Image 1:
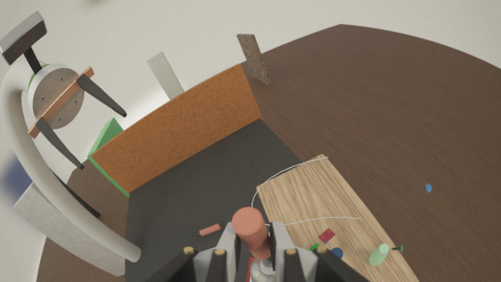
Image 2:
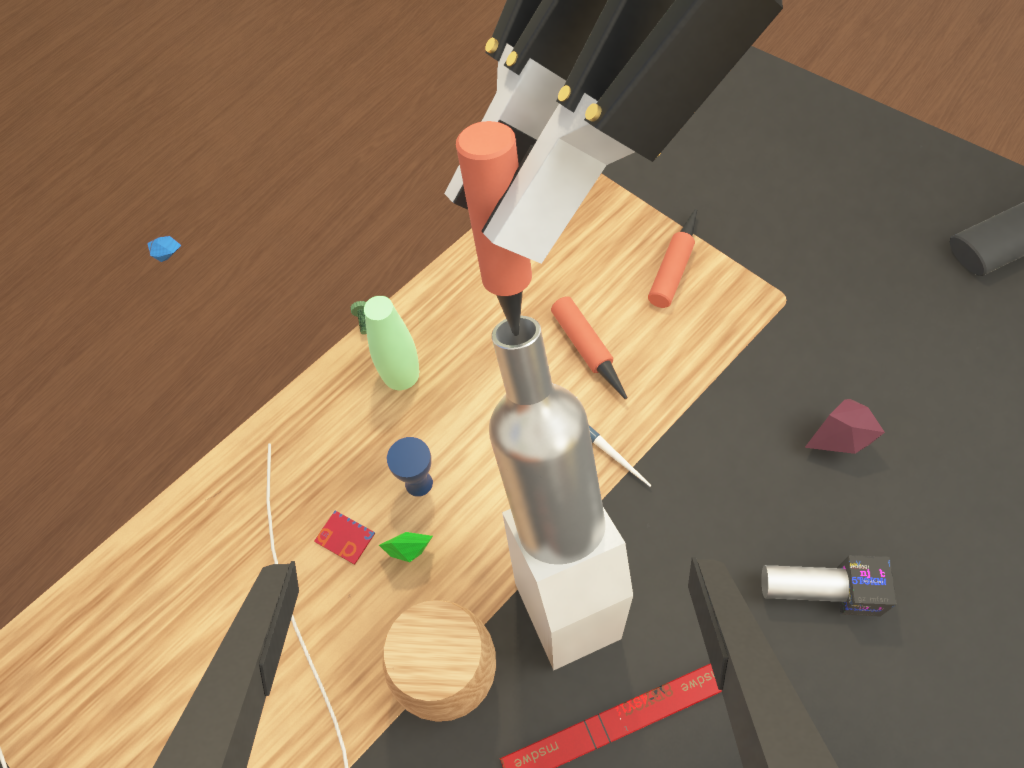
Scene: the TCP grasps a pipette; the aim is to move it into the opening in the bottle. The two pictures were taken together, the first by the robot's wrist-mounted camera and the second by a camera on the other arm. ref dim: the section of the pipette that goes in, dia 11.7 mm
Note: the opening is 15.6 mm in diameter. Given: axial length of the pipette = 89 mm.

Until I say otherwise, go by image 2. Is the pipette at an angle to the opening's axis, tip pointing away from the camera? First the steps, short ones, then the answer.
If it were straight, the pipette would be seen about 50° from end-on
It's seen about 40° from end-on
Its back end leans 50 - 40 = 10° toward the camera, so its tip points away from the camera
Answer: Yes
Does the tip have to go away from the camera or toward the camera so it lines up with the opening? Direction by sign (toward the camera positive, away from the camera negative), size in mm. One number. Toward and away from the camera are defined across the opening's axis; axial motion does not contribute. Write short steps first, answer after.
Image 2: tip at (515, 333), opening at (515, 331)
Image 1: tip at (267, 258), opening at (271, 260)
Let g be the gap along the axis, d the offset away from image 2's camera, and s the offset to the right in image 2
s ≈ -0.2 mm
In image 2 it looks -0.7 mm out along the axis: 0.77 g + 0.64 d = -0.7
In image 1 it looks -3.8 mm across the axis (right is positive): 1.0 d - 0.01 s = -3.8
Solving: g = 2.3 mm, d = -3.8 mm
Answer: -3.8
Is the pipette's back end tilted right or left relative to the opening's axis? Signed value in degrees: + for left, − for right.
-3
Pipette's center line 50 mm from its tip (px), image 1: (258, 242)
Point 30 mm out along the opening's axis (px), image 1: (273, 251)
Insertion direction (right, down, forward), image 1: [0.02, 0.74, 0.67]
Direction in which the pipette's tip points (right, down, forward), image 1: [0.20, 0.73, 0.65]
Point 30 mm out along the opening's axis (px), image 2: (501, 268)
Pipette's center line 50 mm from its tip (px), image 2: (500, 236)
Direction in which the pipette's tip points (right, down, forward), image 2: [0.10, 0.59, 0.80]
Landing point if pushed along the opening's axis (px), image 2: (516, 337)
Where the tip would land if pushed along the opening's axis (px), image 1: (267, 258)
